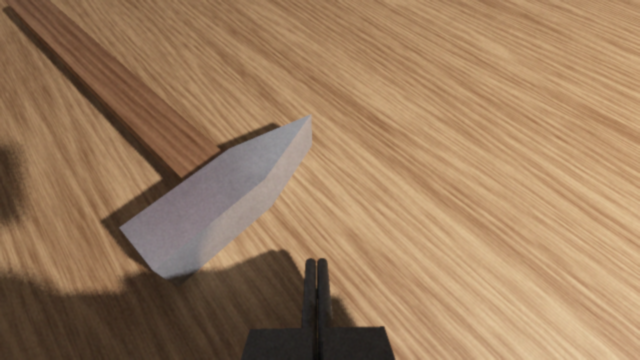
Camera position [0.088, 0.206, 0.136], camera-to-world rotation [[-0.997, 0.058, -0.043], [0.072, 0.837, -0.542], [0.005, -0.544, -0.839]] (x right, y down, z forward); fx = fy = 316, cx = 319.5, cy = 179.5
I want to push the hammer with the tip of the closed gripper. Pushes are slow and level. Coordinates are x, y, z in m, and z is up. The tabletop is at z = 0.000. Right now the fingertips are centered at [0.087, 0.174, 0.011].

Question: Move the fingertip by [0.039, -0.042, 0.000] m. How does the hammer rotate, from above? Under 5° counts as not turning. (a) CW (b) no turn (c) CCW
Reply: b

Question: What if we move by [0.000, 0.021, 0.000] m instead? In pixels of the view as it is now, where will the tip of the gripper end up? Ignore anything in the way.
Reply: [320, 346]

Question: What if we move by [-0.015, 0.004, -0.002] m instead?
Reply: [357, 295]

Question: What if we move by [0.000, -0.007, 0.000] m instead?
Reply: [315, 269]
